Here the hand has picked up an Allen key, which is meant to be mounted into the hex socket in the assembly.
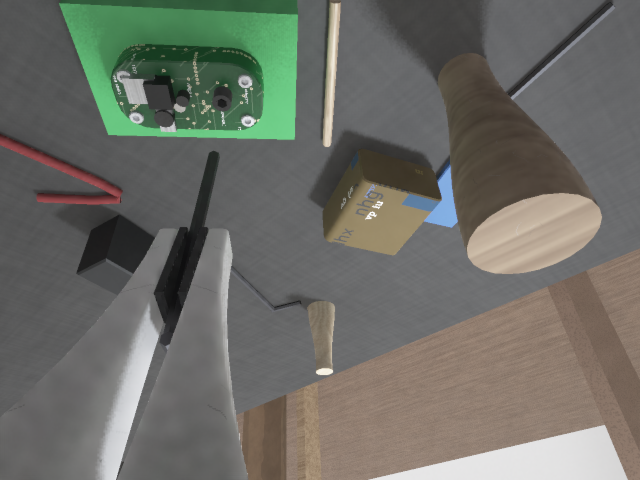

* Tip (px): (214, 154)
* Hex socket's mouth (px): (221, 103)
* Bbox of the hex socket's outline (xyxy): [216, 98, 226, 107]
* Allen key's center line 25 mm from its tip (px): (200, 215)
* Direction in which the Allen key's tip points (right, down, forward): [0.00, -0.77, 0.64]
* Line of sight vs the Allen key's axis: 41°
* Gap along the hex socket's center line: 2.5 cm
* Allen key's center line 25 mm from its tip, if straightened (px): (205, 217)
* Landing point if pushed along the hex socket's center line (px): (222, 105)
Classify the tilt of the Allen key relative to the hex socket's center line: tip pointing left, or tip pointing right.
Right
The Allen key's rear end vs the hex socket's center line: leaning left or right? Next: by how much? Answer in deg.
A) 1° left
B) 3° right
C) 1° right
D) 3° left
D
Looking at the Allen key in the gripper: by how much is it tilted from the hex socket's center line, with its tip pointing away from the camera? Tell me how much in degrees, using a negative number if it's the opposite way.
+1
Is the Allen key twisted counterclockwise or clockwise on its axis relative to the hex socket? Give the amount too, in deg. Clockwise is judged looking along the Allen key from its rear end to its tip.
4° counterclockwise
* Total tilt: 3°
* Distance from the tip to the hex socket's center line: 0.1 cm
